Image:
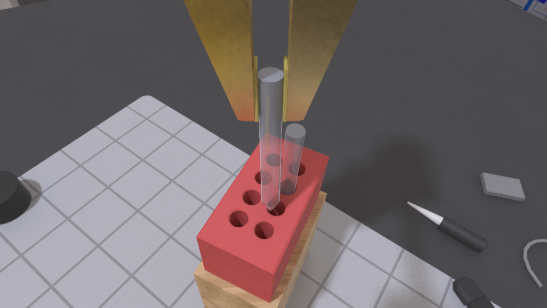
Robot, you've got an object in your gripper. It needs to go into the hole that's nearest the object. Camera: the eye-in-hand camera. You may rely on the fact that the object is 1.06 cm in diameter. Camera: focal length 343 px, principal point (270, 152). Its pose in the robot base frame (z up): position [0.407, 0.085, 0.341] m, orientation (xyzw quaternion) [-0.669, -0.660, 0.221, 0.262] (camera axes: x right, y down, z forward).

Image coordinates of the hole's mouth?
(276, 207)

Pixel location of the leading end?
(270, 208)

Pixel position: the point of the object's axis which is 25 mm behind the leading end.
(270, 182)

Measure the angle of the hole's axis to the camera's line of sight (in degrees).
31

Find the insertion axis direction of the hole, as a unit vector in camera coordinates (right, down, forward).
[-0.05, 0.64, 0.76]

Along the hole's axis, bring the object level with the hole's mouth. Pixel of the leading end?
(270, 210)

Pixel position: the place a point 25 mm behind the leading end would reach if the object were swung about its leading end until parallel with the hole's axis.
(272, 184)

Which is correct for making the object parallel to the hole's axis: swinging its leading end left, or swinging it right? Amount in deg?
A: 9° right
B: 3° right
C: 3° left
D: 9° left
C

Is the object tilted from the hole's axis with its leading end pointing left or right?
right

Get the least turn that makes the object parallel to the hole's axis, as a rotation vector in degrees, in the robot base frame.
[-3, 4, 0]

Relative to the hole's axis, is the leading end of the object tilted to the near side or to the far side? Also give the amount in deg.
3° to the near side

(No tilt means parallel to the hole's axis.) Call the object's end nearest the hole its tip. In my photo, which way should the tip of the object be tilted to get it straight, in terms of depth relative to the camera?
Away from the camera

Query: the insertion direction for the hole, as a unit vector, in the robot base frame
[0.00, 0.00, -1.00]

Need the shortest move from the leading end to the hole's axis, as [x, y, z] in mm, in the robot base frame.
[-2.4, 3.7, 0.0]

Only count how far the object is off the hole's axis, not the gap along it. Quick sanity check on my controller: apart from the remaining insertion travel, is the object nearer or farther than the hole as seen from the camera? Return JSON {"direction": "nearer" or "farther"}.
{"direction": "nearer"}

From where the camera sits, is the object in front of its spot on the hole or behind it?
in front
